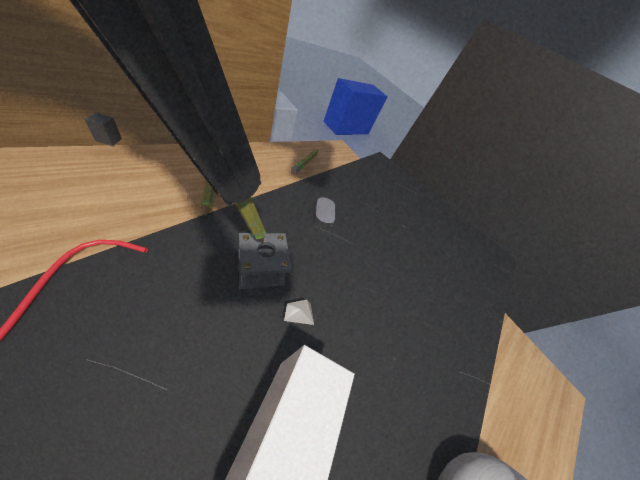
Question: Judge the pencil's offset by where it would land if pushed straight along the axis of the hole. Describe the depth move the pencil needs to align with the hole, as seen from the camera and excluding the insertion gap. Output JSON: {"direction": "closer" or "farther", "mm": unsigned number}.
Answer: {"direction": "closer", "mm": 1.8}
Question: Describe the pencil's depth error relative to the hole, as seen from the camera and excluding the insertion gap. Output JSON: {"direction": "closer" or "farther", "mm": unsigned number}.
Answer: {"direction": "farther", "mm": 1.8}
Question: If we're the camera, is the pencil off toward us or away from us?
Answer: away from us
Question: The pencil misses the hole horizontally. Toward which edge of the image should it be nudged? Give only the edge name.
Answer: right
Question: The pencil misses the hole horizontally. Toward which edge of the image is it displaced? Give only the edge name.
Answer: left
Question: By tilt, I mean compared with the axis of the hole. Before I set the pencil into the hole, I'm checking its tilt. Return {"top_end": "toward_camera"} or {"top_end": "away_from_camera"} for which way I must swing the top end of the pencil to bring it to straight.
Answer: {"top_end": "away_from_camera"}
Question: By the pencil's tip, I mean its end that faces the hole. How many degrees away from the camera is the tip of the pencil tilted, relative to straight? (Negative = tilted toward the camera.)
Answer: 12.0°
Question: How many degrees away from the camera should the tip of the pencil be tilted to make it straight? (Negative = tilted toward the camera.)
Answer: -12.0°
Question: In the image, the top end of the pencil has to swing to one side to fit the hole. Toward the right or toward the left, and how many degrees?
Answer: Toward the right, 16.8°
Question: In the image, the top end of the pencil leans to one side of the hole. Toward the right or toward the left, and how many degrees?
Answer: Toward the left, 16.8°
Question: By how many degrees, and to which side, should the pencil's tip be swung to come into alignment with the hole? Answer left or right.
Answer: 16.8 degrees, left
